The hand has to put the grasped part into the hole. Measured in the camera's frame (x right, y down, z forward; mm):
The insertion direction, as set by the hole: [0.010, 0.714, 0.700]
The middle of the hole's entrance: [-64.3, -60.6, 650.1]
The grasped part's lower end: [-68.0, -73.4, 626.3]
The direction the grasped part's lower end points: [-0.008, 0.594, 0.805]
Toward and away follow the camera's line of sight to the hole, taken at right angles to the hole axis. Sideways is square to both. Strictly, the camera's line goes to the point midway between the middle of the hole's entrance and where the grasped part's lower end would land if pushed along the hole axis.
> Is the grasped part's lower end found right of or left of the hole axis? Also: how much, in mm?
Left, 4.5 mm
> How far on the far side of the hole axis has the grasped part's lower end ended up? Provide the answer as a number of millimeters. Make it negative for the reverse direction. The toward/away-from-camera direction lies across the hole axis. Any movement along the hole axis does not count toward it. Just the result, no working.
-7.5
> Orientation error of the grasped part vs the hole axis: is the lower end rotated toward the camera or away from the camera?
Away
